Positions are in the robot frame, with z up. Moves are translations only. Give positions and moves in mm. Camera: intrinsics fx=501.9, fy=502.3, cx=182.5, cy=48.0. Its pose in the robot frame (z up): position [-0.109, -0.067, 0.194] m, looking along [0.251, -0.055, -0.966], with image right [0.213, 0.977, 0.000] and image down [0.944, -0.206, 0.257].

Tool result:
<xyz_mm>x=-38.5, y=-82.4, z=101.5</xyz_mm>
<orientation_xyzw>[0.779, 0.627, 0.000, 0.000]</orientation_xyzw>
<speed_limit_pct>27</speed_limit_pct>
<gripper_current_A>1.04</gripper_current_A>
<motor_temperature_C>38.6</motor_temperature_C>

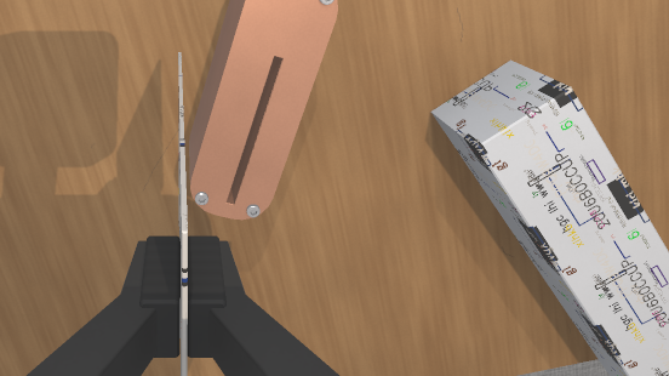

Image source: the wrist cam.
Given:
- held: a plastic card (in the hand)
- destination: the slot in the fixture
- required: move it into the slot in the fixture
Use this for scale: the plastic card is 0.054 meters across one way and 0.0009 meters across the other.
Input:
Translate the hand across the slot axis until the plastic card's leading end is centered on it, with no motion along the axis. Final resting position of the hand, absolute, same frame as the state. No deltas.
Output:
x=-28.8, y=-58.8, z=101.5

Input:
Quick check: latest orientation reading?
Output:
[0.779, 0.627, 0.000, 0.000]

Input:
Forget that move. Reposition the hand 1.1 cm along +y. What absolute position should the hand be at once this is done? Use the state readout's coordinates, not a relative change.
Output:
x=-38.5, y=-71.4, z=101.5
